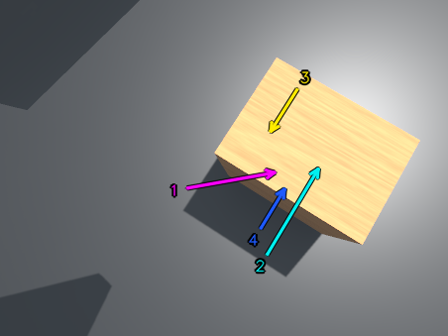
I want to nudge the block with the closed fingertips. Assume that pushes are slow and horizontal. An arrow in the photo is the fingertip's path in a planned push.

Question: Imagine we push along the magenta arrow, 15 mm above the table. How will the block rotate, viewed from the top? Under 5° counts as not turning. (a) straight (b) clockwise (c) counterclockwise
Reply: b
